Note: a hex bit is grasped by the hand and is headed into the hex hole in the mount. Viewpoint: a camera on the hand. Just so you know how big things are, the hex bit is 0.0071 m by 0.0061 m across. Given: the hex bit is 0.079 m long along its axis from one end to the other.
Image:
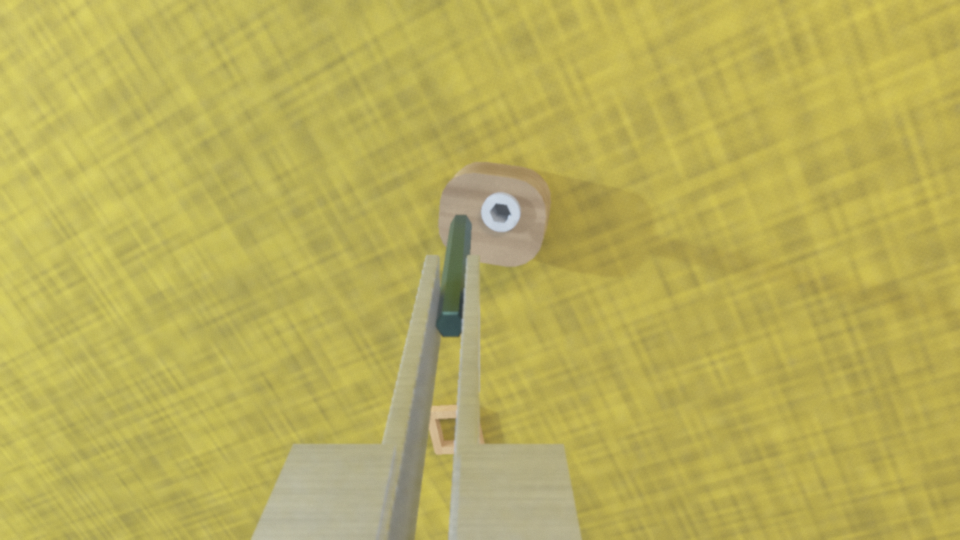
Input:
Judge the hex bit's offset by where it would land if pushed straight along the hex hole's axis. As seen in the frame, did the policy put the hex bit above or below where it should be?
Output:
Below

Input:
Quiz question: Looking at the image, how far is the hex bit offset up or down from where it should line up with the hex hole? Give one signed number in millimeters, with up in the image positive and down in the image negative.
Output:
-1.7 mm

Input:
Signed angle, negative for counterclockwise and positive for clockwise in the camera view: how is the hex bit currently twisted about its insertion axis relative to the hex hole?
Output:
-6°

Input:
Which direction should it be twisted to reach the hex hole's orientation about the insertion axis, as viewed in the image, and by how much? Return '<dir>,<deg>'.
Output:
clockwise,6

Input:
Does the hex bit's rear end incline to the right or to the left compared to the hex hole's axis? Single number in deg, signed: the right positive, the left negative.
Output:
11

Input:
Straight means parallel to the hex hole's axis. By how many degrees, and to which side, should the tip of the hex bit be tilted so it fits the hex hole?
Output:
11° to the right

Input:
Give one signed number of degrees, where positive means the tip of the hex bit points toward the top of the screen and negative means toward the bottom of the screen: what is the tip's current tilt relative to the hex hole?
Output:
-2

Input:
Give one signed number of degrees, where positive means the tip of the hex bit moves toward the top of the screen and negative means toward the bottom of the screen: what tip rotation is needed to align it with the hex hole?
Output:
2

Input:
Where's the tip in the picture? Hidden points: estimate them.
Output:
(461, 223)

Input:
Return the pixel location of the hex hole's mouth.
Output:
(500, 213)

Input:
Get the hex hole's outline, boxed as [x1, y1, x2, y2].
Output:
[489, 203, 511, 223]

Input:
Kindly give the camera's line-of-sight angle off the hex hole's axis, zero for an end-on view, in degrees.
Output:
19°

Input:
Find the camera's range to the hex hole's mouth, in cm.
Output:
23.1 cm

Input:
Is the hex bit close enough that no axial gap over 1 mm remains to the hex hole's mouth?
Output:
no

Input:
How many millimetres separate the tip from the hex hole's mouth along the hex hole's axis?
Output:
8.0 mm

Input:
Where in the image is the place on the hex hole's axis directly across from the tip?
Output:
(496, 220)

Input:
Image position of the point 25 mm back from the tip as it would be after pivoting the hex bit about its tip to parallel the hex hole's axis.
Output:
(442, 249)

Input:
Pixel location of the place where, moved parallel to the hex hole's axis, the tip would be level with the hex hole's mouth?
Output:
(466, 216)

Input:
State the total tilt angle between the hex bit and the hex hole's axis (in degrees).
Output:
11°
